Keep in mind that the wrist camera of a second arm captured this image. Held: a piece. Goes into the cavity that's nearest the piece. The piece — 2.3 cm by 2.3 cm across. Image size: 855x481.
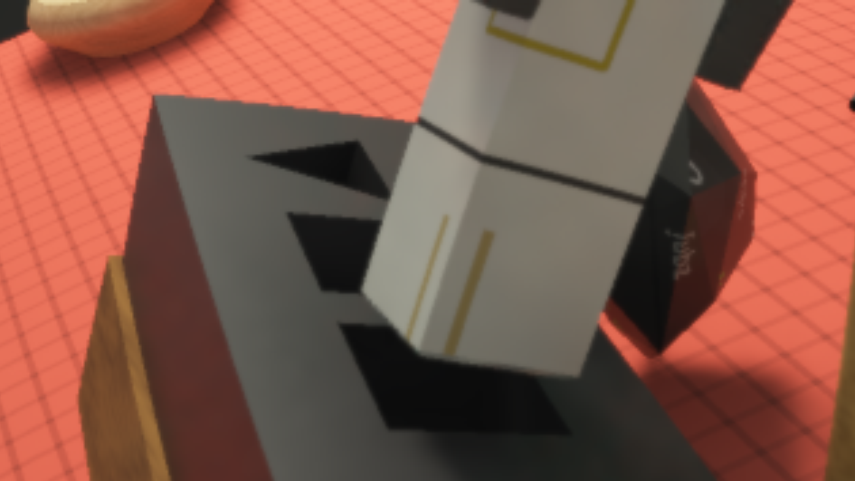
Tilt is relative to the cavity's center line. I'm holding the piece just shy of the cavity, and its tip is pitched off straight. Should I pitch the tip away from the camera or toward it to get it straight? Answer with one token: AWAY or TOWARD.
AWAY
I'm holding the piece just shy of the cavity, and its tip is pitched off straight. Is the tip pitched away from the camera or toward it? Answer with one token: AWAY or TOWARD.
TOWARD
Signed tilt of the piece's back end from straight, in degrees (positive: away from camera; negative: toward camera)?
+12°
